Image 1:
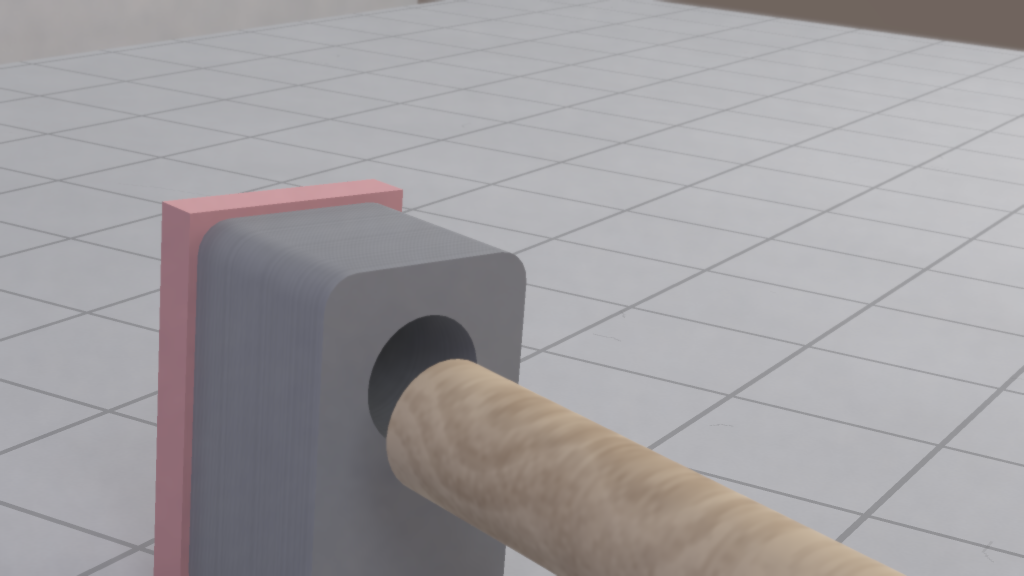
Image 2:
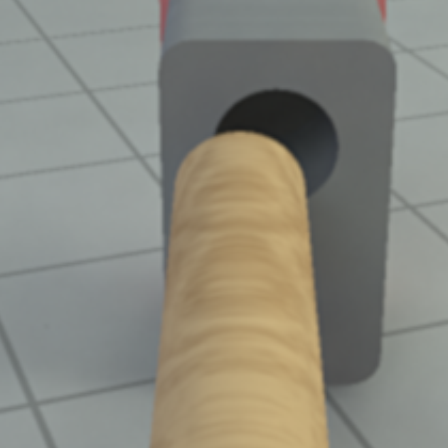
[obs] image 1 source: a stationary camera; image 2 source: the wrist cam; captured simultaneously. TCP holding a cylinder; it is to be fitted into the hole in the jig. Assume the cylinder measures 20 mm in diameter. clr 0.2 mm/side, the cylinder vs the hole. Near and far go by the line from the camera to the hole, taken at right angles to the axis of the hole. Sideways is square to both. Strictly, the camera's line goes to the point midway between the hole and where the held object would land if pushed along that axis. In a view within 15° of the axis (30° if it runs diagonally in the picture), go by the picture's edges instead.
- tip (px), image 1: (443, 426)
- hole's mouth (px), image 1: (423, 381)
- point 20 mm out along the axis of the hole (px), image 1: (510, 422)
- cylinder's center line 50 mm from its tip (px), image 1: (693, 561)
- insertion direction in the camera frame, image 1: [-0.64, -0.25, 0.72]
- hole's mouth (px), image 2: (275, 148)
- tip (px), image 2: (239, 192)
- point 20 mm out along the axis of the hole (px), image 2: (278, 201)
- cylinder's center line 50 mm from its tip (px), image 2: (239, 374)
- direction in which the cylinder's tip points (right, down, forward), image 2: [0.00, -0.49, 0.87]
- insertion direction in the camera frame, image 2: [0.00, -0.46, 0.89]
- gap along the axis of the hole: 12.3 mm
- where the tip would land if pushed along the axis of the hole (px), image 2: (239, 160)
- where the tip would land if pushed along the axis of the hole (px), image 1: (391, 400)
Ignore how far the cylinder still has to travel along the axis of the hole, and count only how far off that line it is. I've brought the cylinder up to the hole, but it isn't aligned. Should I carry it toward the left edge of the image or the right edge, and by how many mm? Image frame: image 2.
The right edge, 5.8 mm
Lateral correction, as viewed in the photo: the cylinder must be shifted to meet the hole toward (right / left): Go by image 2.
Right
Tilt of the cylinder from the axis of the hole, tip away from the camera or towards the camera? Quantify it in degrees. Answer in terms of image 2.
towards, 2 deg
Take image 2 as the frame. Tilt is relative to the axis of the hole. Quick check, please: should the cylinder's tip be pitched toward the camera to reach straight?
No
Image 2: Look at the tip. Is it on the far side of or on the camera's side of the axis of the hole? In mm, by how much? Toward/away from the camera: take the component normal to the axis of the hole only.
far side, 1.8 mm
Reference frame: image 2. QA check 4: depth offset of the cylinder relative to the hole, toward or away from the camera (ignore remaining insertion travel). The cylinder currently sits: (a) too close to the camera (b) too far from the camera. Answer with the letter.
b
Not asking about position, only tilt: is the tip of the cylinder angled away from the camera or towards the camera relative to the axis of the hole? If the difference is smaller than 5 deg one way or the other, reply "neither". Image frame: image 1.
neither
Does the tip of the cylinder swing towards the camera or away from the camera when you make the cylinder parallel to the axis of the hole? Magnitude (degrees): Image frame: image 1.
away, 1 deg
